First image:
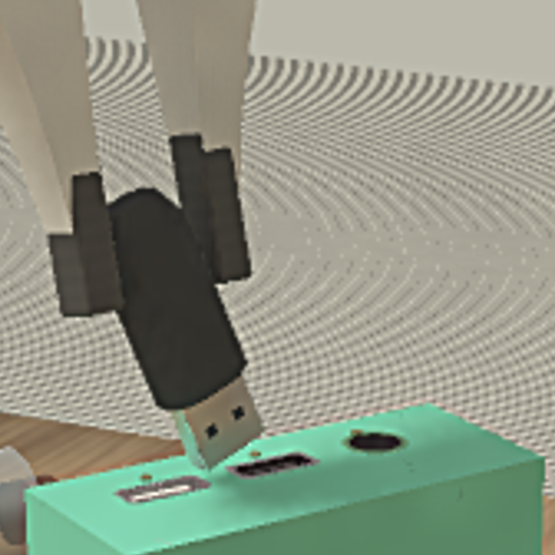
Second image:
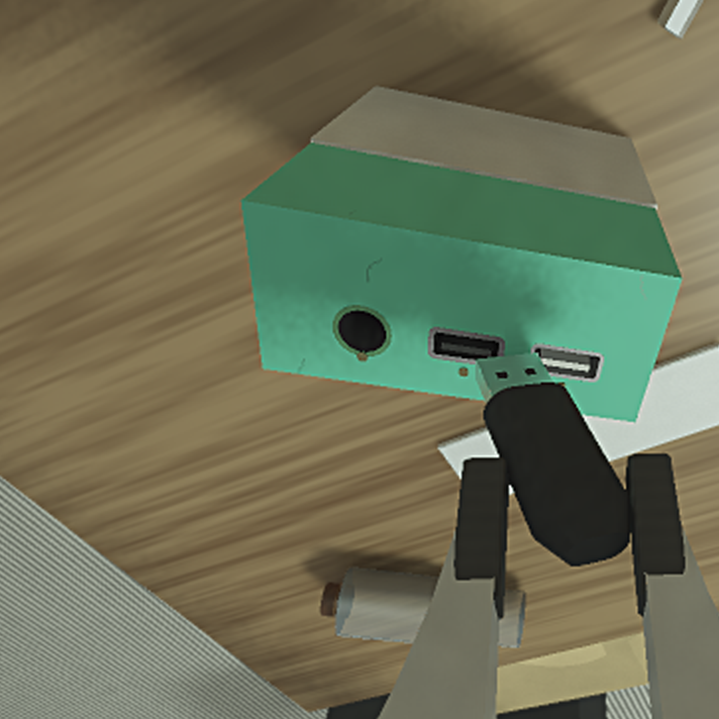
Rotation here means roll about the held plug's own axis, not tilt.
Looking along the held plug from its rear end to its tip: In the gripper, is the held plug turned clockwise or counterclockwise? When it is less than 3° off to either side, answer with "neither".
clockwise
